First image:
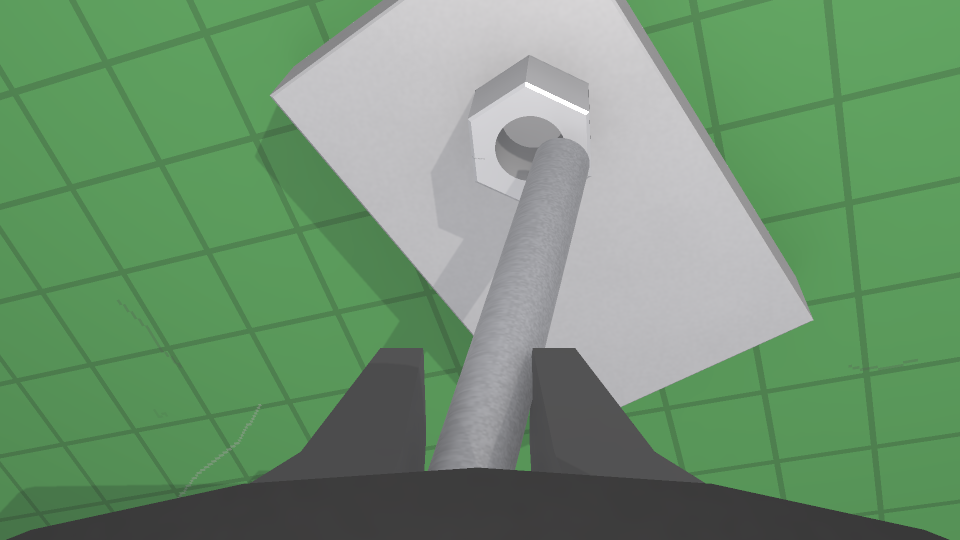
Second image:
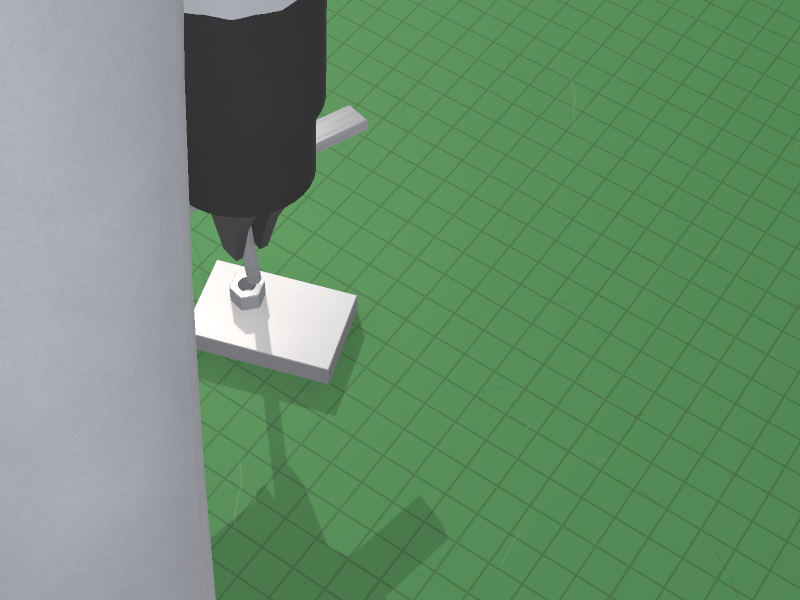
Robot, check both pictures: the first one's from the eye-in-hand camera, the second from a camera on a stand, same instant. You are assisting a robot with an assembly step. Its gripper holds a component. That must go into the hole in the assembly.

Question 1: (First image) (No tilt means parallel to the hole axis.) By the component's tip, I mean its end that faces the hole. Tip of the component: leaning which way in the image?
Right
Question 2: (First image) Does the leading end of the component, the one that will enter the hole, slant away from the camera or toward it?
toward
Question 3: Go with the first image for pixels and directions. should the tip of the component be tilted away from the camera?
yes
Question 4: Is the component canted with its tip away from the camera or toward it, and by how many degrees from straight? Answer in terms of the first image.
Tip toward the camera, 8°
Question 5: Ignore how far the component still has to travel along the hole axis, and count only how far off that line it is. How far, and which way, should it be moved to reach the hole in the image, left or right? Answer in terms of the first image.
4 mm left
